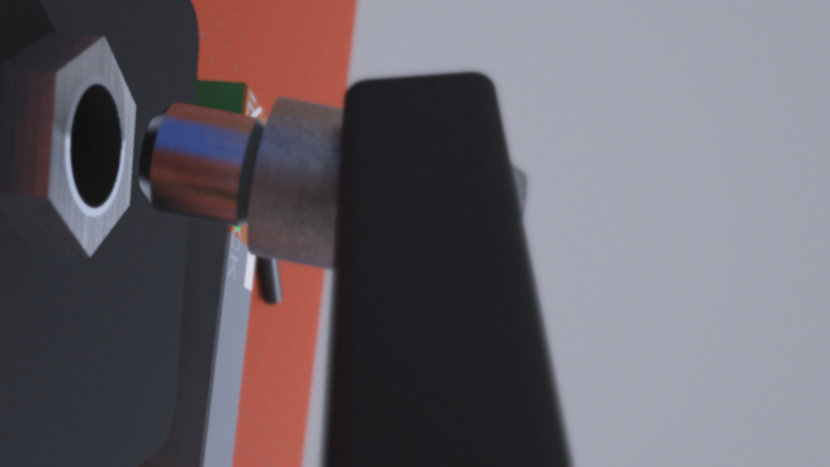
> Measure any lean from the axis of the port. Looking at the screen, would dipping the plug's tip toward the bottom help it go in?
Yes
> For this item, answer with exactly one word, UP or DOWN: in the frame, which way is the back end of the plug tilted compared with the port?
DOWN
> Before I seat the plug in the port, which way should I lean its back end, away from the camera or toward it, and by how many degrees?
Toward the camera, by 3 degrees.
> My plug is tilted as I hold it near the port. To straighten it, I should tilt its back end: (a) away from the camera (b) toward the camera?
b
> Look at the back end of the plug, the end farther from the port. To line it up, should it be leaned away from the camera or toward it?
Toward it
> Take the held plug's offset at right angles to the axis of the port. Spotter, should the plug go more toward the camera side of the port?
Yes
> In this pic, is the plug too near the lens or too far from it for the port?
Too far
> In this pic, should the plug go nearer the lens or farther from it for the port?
Nearer
